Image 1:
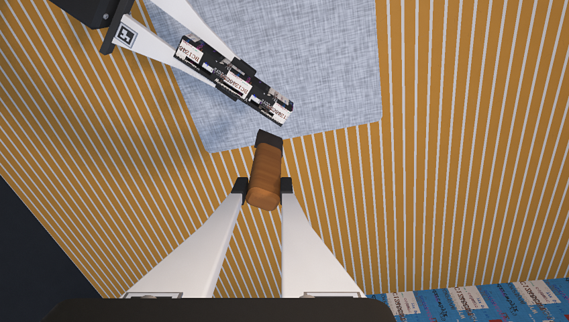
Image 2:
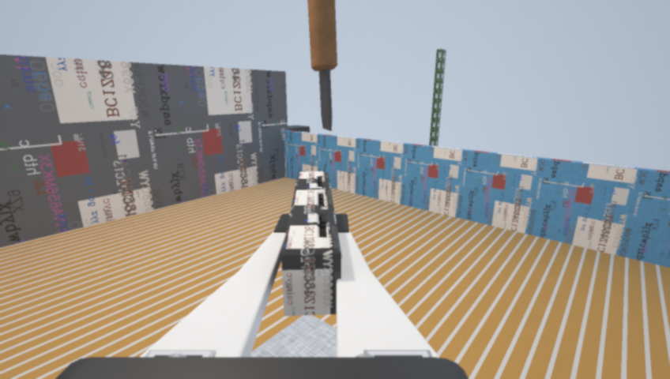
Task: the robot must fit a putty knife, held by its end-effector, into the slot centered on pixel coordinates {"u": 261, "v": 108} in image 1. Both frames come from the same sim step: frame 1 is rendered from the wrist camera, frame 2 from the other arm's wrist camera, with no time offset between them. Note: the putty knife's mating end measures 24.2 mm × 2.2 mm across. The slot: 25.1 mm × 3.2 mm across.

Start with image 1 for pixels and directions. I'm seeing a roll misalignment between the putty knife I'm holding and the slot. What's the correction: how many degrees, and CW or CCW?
10° CW

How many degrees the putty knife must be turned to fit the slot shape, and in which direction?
10° clockwise

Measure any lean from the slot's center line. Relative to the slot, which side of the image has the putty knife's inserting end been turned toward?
Left

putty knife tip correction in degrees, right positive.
2

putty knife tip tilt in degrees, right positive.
-2

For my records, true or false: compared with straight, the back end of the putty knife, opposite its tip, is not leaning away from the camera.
True

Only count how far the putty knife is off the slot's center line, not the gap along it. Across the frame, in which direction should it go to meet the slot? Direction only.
left

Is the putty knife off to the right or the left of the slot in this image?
The right

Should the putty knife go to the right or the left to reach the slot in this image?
The left

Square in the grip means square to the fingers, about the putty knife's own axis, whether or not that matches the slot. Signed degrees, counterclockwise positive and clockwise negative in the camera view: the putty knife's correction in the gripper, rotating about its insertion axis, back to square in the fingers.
24°

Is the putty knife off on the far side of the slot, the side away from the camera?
Yes

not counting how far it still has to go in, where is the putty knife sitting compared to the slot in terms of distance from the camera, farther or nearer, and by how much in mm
farther, 9.9 mm

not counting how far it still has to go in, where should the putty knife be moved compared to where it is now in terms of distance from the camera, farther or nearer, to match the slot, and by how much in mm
nearer, 9.9 mm
